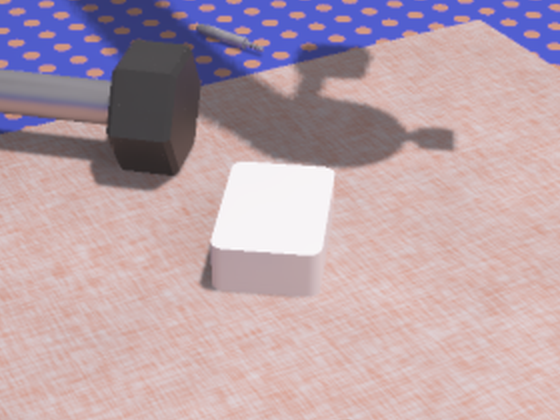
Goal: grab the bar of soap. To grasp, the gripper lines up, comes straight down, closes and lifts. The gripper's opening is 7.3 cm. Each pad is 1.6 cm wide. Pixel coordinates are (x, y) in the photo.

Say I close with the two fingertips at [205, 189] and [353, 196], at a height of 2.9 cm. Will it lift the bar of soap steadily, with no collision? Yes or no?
No
